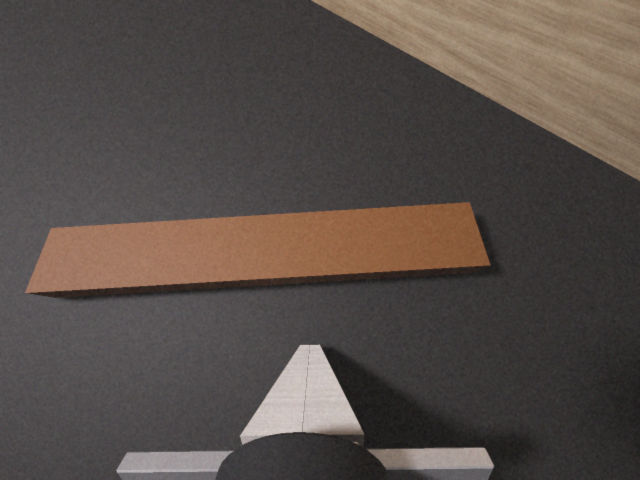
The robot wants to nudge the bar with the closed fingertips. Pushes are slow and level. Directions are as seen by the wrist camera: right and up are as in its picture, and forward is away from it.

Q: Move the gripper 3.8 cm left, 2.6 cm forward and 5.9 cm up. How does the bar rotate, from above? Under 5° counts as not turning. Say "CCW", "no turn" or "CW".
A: no turn
